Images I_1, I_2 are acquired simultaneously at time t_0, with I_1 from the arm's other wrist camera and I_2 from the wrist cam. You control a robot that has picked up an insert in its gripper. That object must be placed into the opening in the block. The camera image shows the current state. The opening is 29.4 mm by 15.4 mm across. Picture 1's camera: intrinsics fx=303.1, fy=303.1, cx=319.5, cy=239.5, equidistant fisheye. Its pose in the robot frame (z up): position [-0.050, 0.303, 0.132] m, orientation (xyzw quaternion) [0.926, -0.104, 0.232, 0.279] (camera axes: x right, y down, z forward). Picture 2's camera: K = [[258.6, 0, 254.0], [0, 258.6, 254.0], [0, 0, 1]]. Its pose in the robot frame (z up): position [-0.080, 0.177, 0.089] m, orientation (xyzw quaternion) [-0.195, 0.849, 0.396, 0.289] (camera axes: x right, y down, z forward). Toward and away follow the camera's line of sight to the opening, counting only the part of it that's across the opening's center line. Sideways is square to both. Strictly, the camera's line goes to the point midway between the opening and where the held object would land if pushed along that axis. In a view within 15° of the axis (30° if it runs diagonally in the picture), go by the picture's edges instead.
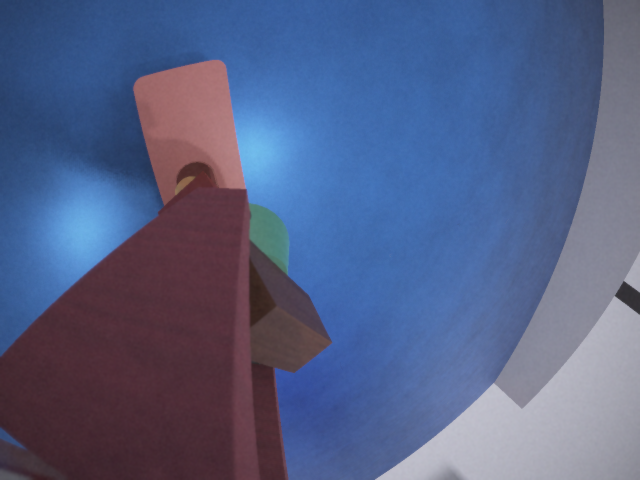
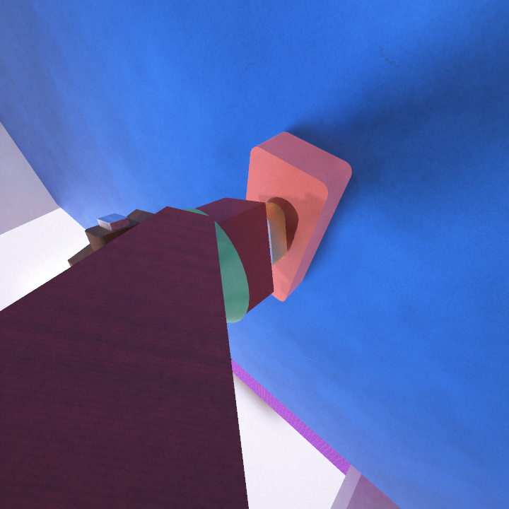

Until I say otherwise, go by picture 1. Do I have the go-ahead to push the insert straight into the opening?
Not yet. Swing the insert's rear end 2.7 degrees left and 10.8 degrees closer to the camera, pivoting on its tip. Roll it 26.1 degrees clockwise, as seen from its rear end. Then guide it straight in.
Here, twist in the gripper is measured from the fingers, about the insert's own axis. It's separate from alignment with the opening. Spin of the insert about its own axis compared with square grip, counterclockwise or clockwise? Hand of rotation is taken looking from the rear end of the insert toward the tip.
counterclockwise
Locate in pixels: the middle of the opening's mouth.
(200, 197)
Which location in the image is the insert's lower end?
(200, 200)
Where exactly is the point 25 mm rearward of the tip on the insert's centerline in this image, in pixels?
(220, 237)
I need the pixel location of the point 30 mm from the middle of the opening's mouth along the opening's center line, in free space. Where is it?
(214, 231)
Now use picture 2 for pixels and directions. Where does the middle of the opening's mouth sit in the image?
(278, 227)
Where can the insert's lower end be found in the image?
(275, 231)
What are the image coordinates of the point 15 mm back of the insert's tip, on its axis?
(251, 244)
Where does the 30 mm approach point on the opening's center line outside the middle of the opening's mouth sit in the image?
(230, 268)
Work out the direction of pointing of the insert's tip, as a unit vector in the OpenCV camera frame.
[0.67, -0.40, 0.63]
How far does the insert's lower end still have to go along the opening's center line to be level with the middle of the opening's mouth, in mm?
2.9 mm
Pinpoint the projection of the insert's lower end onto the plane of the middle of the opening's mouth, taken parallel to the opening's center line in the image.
(279, 227)
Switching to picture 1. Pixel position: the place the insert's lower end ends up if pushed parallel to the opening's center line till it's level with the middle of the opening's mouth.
(199, 197)
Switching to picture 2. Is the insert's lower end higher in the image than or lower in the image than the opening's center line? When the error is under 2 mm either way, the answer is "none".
none
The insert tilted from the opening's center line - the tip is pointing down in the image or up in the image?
down
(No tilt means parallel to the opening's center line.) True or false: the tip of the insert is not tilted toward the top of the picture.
True
